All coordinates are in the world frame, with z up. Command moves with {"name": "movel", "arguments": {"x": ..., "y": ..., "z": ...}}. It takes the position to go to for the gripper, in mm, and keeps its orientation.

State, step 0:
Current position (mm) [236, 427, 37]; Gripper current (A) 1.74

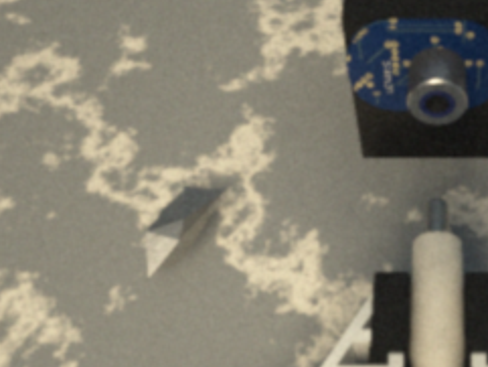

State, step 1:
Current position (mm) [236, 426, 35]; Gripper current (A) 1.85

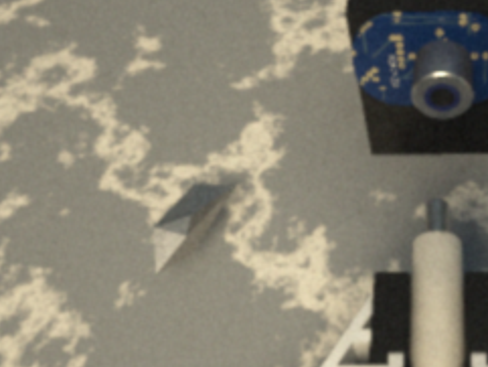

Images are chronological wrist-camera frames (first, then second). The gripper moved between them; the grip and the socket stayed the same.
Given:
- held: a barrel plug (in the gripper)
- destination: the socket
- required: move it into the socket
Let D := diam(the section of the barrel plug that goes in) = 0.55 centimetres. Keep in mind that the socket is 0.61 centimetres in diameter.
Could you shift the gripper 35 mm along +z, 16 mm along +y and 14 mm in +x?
{"name": "movel", "arguments": {"x": 250, "y": 442, "z": 70}}
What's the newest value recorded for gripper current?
1.85 A
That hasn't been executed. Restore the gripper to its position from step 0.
{"name": "movel", "arguments": {"x": 236, "y": 427, "z": 37}}
